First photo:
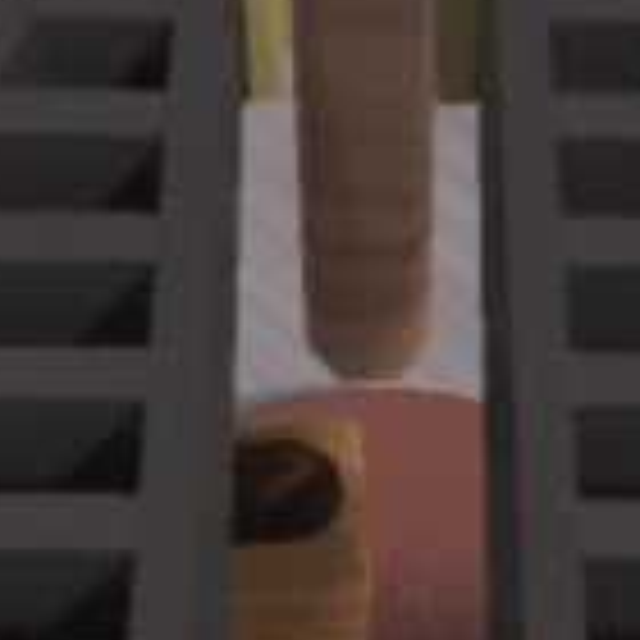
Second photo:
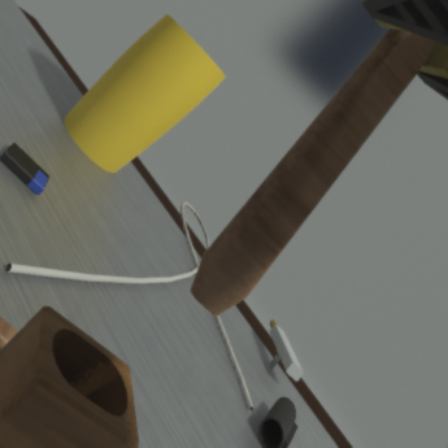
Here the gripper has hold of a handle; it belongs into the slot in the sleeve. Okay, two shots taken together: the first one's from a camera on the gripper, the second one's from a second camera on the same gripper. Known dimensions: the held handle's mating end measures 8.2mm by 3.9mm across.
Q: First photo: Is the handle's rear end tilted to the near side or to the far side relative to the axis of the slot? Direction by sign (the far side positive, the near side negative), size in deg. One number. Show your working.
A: If it were straight, the handle would be seen about 26° from end-on
It's seen about 31° from end-on
Its rear end leans 31 - 26 = 5° to the far side, so its leading end points to the near side
So: 5

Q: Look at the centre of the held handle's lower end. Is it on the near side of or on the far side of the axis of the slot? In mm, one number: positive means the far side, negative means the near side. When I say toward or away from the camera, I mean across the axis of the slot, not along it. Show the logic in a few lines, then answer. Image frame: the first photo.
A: The first photo: leading end at (368, 366), slot at (257, 492)
The second photo: leading end at (203, 302), slot at (91, 370)
Let g be the gap along the axis, d the offset away from the first photo's camera, and s the offset to the right in the first photo
s ≈ 7.6 mm
In the first photo it looks 7.5 mm out along the axis: 0.4 g + 0.92 d - 0.05 s = 7.5
In the second photo it looks 13.2 mm out along the axis: 0.9 g + 0.36 d + 0.23 s = 13.2
Solving: g = 11.3 mm, d = 3.7 mm
So: 3.7

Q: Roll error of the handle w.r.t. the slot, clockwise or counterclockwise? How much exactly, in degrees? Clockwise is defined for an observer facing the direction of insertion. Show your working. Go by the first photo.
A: Across its leading end, its midline runs from (331, 366) to (405, 366)
Matched to the slot, that would run from (331, 368) to (405, 364)
So it's rolled about 4° clockwise
So: clockwise, 4 deg

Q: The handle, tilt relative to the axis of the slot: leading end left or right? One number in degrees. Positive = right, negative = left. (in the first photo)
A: 1

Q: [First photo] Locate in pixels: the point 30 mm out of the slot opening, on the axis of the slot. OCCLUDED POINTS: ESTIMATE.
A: (243, 285)

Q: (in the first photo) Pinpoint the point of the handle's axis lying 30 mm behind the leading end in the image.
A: (364, 92)

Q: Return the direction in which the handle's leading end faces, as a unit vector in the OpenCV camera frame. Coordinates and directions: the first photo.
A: [0.03, 0.68, 0.74]

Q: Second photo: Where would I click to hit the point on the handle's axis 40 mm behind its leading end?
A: (385, 73)

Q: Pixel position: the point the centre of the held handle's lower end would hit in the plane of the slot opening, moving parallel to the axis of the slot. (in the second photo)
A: (135, 379)

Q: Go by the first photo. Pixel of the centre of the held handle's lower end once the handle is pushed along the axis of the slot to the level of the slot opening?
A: (367, 438)

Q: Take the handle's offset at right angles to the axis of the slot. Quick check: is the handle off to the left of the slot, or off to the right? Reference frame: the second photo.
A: It's off to the right.

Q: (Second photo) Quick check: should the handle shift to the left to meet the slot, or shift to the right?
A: It should shift to the left.
